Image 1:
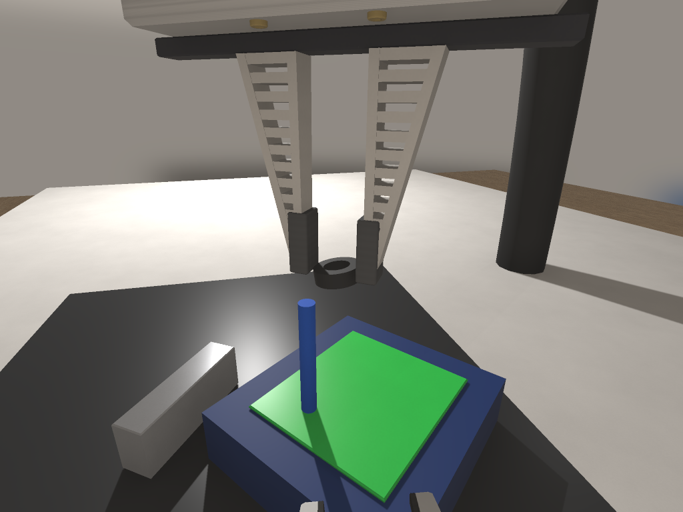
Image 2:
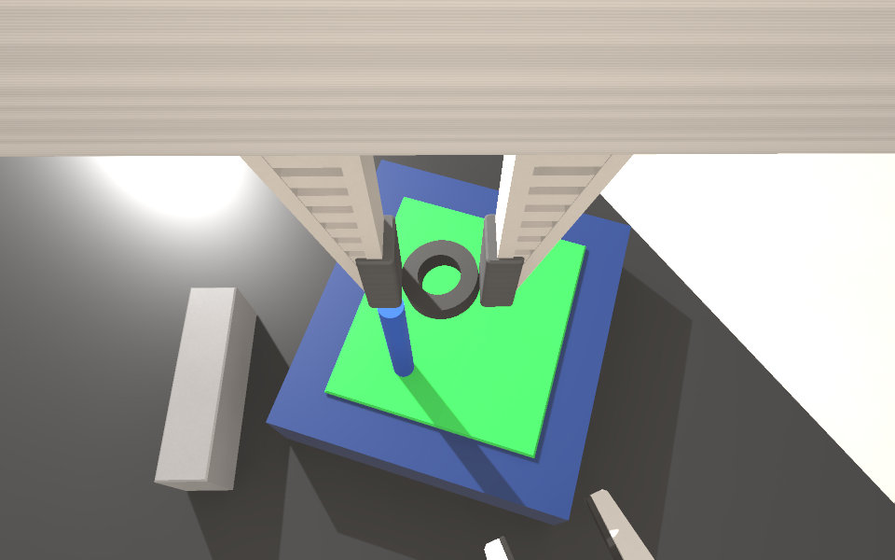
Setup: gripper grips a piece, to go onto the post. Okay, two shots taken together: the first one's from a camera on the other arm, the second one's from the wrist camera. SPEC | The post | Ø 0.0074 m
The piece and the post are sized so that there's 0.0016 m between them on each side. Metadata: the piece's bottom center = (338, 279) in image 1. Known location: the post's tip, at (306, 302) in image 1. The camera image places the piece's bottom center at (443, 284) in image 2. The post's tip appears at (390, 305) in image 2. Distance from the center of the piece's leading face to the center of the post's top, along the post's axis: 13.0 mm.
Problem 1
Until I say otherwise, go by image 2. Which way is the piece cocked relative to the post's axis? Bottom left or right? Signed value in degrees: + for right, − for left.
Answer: 9
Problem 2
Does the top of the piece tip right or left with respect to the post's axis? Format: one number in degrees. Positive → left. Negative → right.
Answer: 9
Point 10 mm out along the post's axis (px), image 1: (306, 281)
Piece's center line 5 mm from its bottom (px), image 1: (337, 267)
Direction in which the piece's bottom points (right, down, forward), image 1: [0.13, 0.94, 0.32]
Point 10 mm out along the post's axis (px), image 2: (387, 290)
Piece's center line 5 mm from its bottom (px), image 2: (439, 276)
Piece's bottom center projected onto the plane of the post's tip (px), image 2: (443, 304)
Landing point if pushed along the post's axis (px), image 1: (338, 308)
